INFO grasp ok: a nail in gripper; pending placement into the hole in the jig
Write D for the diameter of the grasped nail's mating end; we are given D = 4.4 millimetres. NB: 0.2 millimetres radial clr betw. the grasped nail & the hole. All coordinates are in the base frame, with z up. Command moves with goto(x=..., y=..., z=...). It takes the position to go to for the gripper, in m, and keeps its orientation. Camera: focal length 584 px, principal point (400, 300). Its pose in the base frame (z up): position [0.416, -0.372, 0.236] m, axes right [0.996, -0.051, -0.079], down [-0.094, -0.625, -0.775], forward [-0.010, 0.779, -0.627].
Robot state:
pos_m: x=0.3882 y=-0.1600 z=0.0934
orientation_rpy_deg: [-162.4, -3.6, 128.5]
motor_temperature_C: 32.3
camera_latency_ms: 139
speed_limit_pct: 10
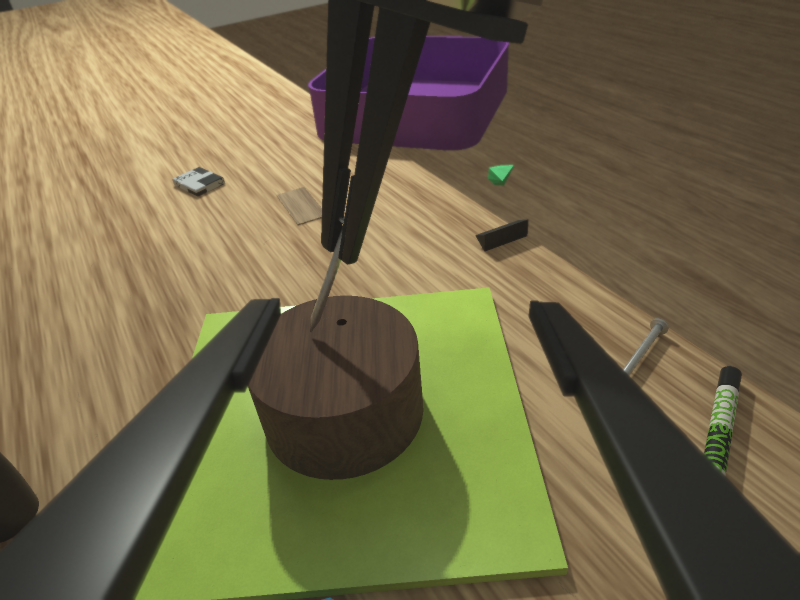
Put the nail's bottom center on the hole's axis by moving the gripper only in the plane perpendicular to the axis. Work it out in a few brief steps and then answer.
Now at x=0.3882 y=-0.1600 z=0.0934
Move by x=0.0137 y=0.0073 z=0.0000
x: 0.3882 + 0.0137 = 0.4019
y: -0.1600 + 0.0073 = -0.1527
z: 0.0934 + 0.0000 = 0.0934
Final answer: goto(x=0.4019, y=-0.1527, z=0.0934)

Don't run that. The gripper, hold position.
goto(x=0.3882, y=-0.1600, z=0.0934)
